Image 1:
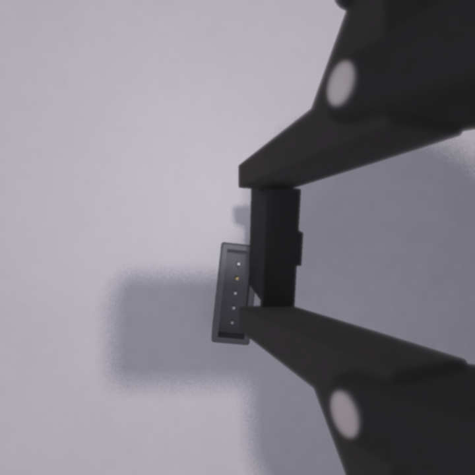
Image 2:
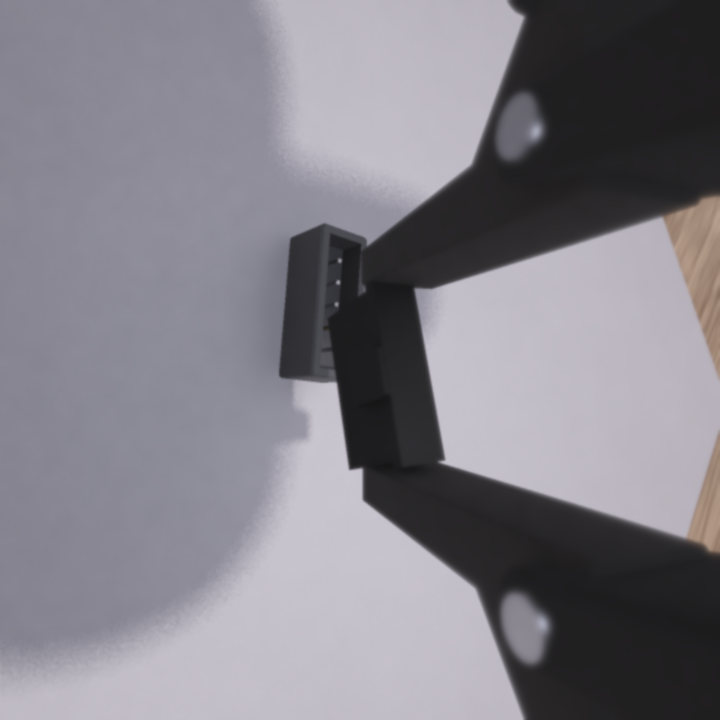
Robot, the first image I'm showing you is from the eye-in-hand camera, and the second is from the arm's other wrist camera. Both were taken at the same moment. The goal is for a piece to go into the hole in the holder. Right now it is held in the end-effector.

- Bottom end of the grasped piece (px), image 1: [262, 236]
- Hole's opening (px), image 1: [235, 294]
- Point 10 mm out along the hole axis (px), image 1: [238, 300]
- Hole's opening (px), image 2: [341, 303]
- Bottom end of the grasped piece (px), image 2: [355, 391]
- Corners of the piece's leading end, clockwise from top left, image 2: [326, 319], [362, 320], [384, 465], [348, 470]
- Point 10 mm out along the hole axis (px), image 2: [377, 295]
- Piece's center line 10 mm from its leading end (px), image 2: [390, 376]
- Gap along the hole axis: 11.1 mm
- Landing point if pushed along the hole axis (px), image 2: [315, 391]
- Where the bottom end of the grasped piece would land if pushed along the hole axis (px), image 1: [257, 236]
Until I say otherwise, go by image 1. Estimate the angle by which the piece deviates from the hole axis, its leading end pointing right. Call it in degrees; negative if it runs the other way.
-8
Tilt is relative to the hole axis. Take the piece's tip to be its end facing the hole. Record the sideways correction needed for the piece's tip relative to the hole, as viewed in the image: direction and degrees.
Right, 8°
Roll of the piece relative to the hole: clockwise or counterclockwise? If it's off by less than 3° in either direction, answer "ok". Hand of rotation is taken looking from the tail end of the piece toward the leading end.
Counterclockwise
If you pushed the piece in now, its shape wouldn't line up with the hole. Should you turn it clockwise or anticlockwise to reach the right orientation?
Turn it clockwise.
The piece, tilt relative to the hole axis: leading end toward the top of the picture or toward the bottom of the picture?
Up
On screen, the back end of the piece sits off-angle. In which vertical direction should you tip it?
Up
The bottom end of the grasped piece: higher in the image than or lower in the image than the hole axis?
Higher
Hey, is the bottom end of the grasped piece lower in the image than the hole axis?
No
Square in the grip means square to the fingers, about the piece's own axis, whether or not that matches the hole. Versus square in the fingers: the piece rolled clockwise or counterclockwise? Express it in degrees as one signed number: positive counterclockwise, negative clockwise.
2
